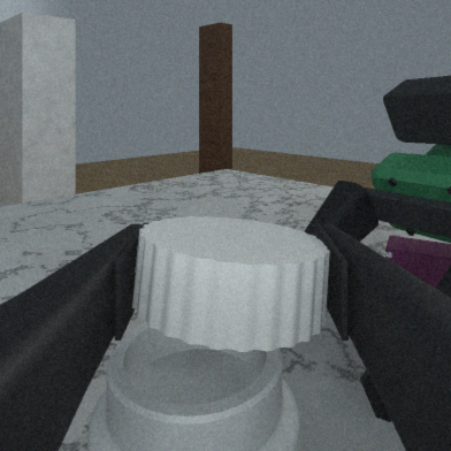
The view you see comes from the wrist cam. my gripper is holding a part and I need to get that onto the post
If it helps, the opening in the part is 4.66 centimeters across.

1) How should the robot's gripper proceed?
Swing the part's top 5° to the left and 6° nearer to the camera, pivoting on its lower end. Move the part 0.87 cm to the left and 0.08 cm further from the camera. Then slide it straight on.
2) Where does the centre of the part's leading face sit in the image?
(228, 301)
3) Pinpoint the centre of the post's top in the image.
(196, 351)
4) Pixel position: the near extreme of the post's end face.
(191, 416)
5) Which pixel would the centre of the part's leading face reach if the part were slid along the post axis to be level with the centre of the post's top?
(228, 352)
